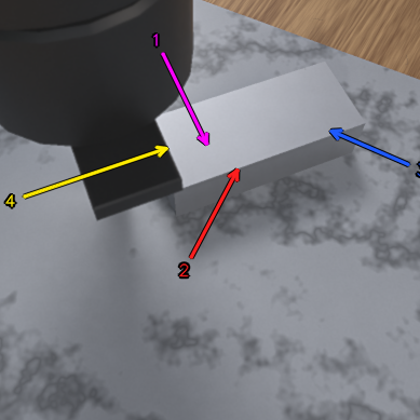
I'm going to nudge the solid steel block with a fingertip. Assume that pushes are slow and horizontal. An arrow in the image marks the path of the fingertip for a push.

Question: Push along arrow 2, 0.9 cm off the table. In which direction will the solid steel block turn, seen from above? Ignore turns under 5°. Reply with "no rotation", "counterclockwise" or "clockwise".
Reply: clockwise
